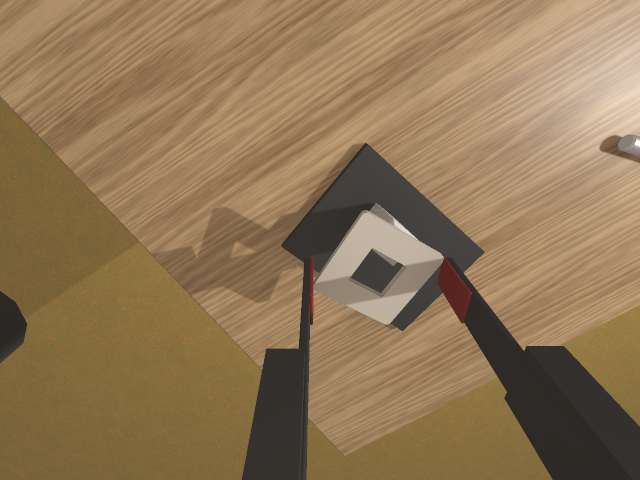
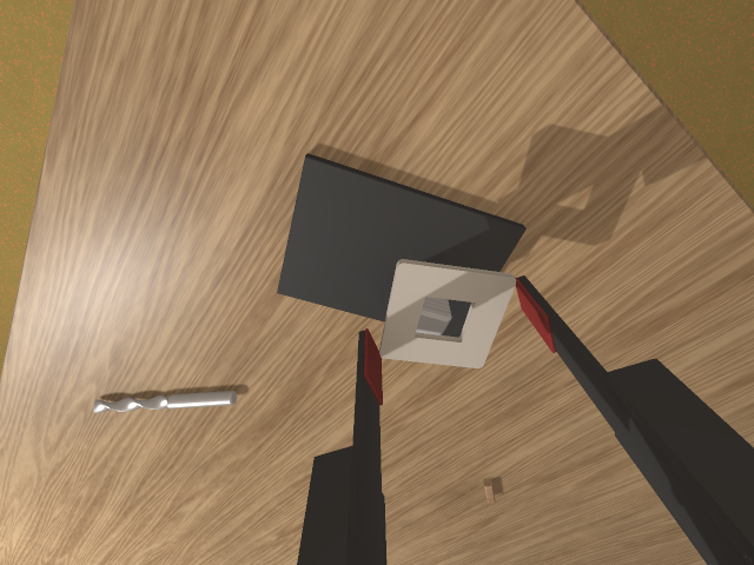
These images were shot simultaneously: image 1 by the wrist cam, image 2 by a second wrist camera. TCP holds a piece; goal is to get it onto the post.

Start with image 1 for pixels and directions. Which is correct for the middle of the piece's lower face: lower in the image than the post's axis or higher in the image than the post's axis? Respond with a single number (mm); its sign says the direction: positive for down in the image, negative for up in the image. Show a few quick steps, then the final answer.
Leading end at (376, 269), post at (394, 244)
Gap along the axis ≈ 7.4 mm
Pushed straight on, it lands at (372, 264)
Its miss has a component of 19.1 px down in the image
Scale that way ≈ 1.51 px/mm
Offset = 19.1 / 1.51 = 12.6 mm
=> +12.6
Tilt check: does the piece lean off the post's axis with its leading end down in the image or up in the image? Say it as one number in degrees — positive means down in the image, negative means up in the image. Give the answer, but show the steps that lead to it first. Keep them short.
Leading end at (376, 269)
10 mm back along its center line: (379, 278)
If it were straight, that would be at (380, 277)
The difference has a component of 1.0 px down in the image
At about 1.59 px/mm, that's 1.0 / 1.59 = 0.6 mm
Its rear end leans asin(0.6 / 10) = 3° that way, so its leading end points up in the image
=> -3
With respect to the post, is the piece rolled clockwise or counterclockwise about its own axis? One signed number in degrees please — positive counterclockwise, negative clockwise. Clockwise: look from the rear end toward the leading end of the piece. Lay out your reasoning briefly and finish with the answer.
Across its leading end, its midline runs from (350, 303) to (405, 232)
Matched to the post, that would run from (344, 300) to (410, 236)
So it's rolled about 9° counterclockwise
=> +9
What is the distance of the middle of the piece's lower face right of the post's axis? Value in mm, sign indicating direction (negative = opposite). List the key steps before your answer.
Leading end at (376, 269), post at (394, 244)
Gap along the axis ≈ 7.4 mm
Pushed straight on, it lands at (372, 264)
Its miss has a component of 20.1 px left
Scale that way ≈ 1.61 px/mm
Offset = 20.1 / 1.61 = 12.5 mm
=> -12.5
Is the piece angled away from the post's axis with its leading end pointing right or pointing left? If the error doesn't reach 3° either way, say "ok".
right
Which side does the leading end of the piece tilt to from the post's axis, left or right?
right
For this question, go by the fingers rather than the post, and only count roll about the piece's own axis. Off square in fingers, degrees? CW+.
+31°
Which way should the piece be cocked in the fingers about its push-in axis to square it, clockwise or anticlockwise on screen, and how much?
anticlockwise, 31°
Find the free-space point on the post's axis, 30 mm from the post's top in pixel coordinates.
(413, 266)
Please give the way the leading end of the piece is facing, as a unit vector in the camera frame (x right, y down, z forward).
[-0.02, -0.42, 0.91]
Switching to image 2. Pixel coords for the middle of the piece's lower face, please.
(442, 315)
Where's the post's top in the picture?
(425, 329)
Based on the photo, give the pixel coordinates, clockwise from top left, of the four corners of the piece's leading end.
(397, 258), (515, 273), (479, 363), (378, 352)
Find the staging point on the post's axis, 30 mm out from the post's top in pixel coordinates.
(430, 372)
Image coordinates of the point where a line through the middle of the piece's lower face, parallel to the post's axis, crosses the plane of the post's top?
(440, 306)
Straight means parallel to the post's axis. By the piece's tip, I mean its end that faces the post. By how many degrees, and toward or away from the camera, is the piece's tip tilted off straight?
4 degrees, away from the camera.
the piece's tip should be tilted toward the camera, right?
yes
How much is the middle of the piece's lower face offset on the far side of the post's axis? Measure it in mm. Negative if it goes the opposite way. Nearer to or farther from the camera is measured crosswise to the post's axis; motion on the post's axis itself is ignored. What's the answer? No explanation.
-14.6
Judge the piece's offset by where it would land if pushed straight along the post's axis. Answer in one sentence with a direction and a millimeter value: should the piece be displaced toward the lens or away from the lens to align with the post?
It should be displaced 14.6 mm away from the lens.
